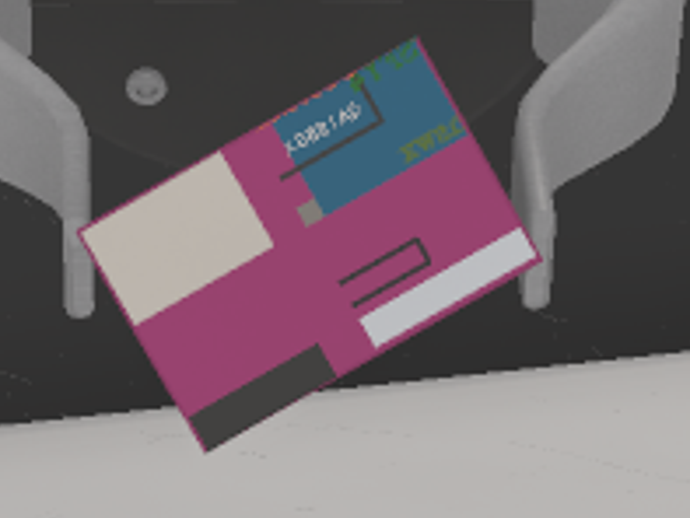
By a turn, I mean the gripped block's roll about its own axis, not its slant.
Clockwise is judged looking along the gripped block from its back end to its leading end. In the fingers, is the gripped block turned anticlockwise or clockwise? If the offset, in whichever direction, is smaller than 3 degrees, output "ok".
clockwise
